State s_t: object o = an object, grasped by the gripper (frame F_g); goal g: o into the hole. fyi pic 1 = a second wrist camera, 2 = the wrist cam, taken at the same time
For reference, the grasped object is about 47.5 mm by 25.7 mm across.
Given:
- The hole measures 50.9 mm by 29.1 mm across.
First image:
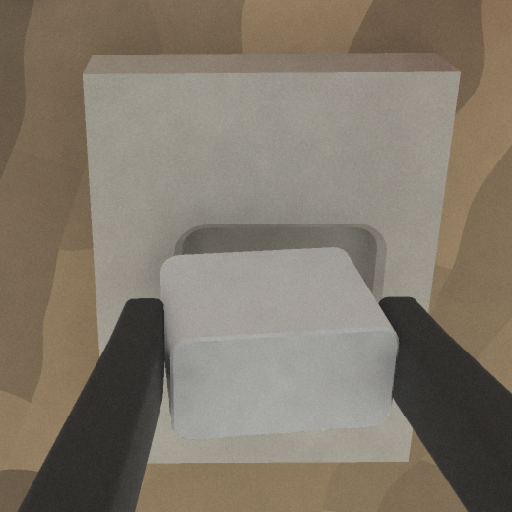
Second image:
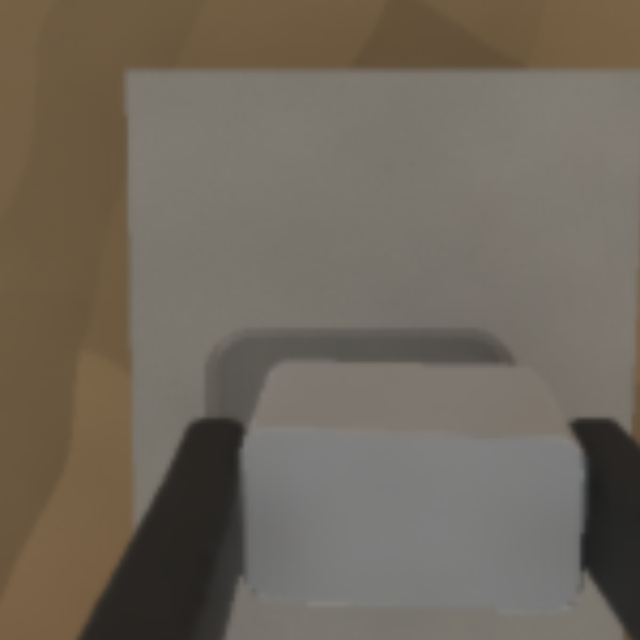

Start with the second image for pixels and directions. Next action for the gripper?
Tilt the object's back end 5° to the right, pivoting on its leading end. Shift the object 7 mm to the left and 2 mm nearer to the camera. Then slide it straight in.
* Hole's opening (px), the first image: [279, 280]
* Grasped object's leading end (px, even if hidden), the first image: [254, 294]
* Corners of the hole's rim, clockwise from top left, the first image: [181, 231], [381, 230], [371, 327], [182, 328]
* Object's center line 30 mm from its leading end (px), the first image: [279, 370]
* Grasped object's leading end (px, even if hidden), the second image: [404, 435]
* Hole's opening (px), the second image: [359, 419]
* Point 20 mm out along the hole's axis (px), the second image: [368, 460]
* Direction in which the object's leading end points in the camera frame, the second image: [0.09, -0.13, 0.99]
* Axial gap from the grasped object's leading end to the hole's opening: 7 mm
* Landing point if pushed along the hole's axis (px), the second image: [399, 421]
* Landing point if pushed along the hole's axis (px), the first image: [252, 279]
